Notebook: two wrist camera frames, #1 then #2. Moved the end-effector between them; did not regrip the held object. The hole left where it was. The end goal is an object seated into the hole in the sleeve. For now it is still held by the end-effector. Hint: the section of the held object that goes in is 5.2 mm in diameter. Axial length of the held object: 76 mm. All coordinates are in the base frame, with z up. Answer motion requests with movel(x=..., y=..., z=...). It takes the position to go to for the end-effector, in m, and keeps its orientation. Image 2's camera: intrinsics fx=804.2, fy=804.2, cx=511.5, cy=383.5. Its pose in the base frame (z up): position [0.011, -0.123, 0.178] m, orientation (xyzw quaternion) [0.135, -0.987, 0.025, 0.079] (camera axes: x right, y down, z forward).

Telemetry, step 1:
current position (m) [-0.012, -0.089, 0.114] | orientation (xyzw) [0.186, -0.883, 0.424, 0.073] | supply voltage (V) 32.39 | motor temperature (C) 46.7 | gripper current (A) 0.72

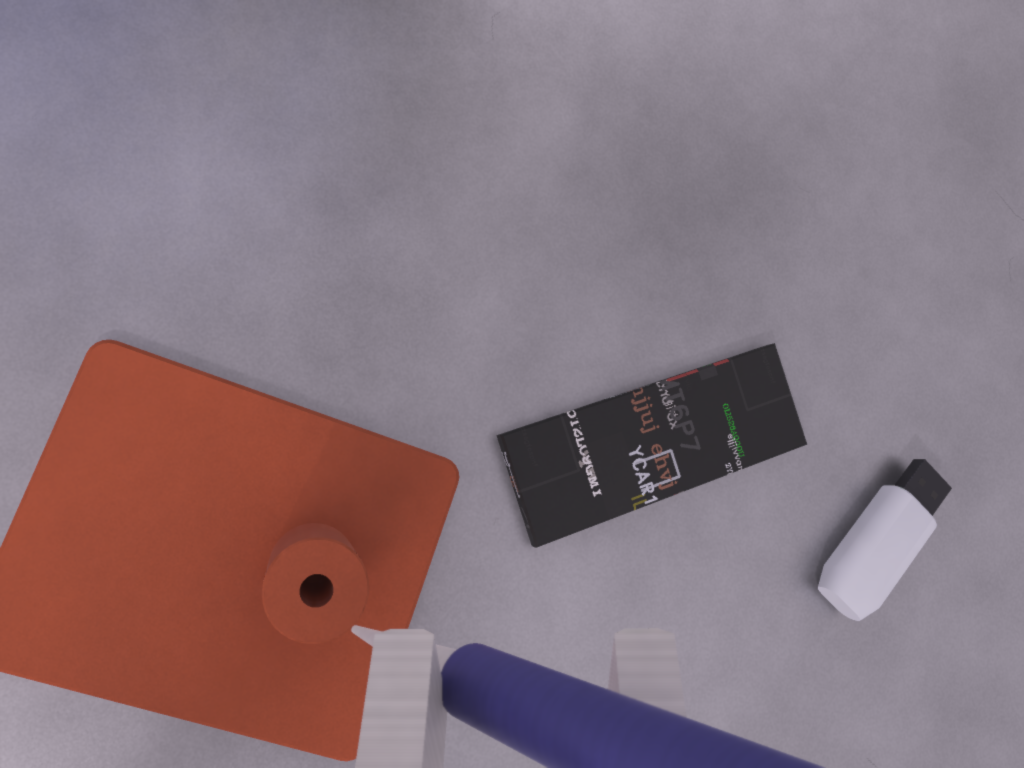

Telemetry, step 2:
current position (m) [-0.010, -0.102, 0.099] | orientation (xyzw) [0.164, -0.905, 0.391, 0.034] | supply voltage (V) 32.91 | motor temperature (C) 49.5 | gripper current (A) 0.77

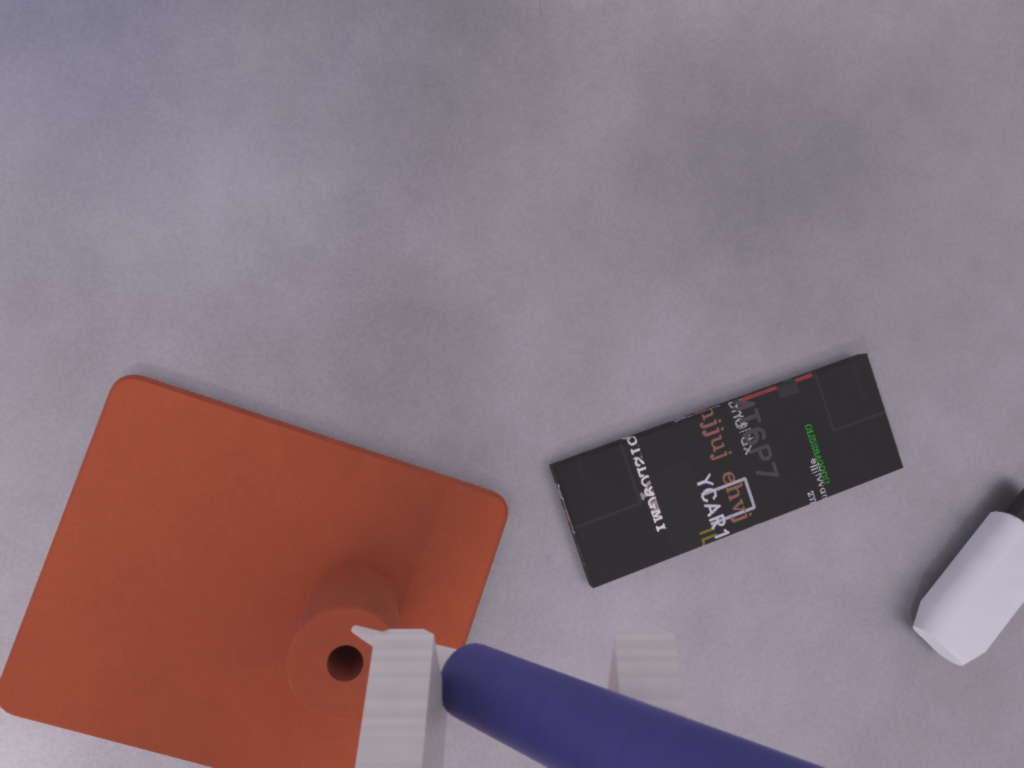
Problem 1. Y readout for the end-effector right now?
-0.102
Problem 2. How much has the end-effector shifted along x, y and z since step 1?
[0.002, -0.013, -0.015]
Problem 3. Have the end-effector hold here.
movel(x=-0.010, y=-0.102, z=0.099)
